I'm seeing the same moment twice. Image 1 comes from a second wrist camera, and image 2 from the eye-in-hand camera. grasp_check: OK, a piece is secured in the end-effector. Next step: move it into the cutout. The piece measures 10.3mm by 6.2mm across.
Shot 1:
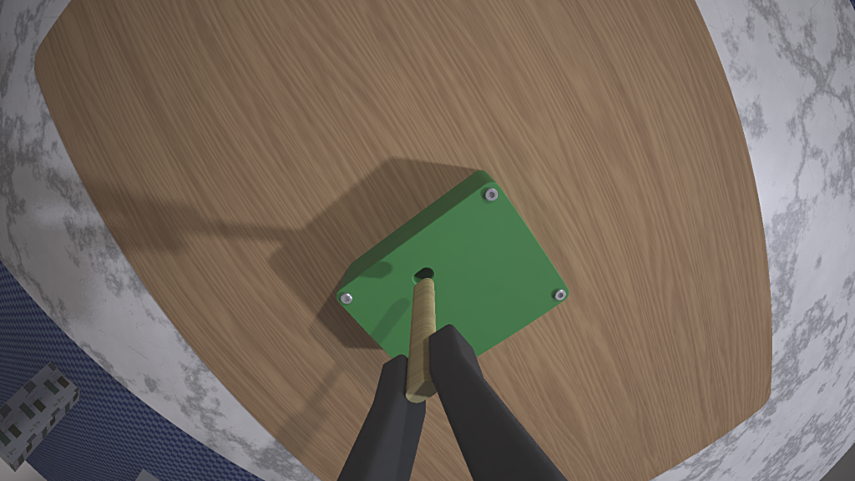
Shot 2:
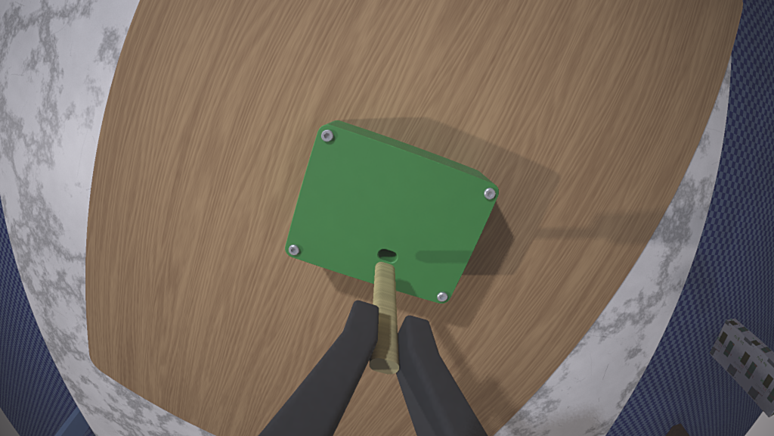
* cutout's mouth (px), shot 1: x=423, y=276
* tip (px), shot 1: x=423, y=286
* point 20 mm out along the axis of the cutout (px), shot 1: x=422, y=294
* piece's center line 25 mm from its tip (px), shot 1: x=423, y=313
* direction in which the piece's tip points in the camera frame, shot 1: [0.00, -0.33, 0.95]
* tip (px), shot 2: x=385, y=268
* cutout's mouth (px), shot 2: x=387, y=256
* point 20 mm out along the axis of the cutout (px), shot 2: x=387, y=273
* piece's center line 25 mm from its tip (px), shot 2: x=384, y=293
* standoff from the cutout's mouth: 14.5 mm
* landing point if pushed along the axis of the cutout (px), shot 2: x=385, y=256
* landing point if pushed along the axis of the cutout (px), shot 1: x=423, y=273

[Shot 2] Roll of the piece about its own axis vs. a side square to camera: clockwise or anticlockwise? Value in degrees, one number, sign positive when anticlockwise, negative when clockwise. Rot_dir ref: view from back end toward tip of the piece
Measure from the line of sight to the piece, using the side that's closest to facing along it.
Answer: -19

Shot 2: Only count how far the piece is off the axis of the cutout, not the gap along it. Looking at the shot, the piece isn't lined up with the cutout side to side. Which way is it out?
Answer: Left

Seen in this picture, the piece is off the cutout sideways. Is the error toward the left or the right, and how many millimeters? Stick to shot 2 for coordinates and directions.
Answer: Toward the left, 1.3 mm

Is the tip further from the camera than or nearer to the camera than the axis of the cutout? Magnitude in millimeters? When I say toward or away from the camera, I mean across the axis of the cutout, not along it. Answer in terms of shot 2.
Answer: 0.3 mm further

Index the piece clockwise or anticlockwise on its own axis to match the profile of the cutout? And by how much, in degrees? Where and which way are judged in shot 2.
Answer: 0°

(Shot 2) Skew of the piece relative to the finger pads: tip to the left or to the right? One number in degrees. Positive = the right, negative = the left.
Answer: 0

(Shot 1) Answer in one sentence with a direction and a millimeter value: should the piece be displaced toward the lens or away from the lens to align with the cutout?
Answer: It should be displaced 1.3 mm away from the lens.

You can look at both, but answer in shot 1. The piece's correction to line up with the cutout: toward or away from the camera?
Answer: Away
